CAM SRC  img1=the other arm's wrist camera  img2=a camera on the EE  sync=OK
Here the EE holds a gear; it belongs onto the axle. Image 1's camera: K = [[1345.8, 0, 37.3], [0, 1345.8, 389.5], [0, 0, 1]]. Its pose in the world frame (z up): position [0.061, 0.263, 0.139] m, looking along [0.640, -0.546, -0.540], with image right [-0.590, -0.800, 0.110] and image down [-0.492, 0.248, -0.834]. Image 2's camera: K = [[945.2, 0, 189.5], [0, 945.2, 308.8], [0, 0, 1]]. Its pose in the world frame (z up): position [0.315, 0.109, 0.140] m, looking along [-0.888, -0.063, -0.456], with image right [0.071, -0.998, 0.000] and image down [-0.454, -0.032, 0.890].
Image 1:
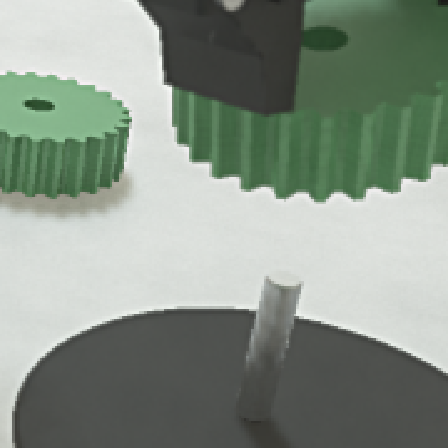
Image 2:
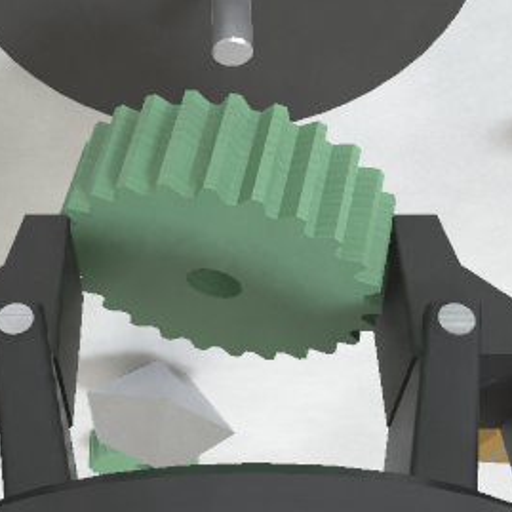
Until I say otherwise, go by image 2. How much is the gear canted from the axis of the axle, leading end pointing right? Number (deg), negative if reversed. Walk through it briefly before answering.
Leading end at (236, 199)
10 mm back along its center line: (221, 255)
If it were straight, that would be at (238, 257)
The difference has a component of 16.6 px left
At about 6.93 px/mm, that's 16.6 / 6.93 = 2.4 mm
Its rear end leans asin(2.4 / 10) = 14° that way, so its leading end points right
So: 14
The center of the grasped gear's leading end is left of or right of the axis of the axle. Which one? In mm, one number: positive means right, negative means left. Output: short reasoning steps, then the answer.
Leading end at (236, 199), axle at (232, 54)
Gap along the axis ≈ 29.1 mm
Pushed straight on, it lands at (232, 49)
Its miss has a component of 0.1 px right
Scale that way ≈ 6.12 px/mm
Offset = 0.1 / 6.12 = 0.0 mm
So: 0.0
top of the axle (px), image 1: (284, 278)
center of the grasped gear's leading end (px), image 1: (316, 120)
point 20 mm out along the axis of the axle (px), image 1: (309, 173)
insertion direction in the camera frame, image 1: [-0.11, 0.83, 0.54]
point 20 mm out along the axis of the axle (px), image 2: (235, 153)
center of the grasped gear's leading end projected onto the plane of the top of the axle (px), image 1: (279, 276)
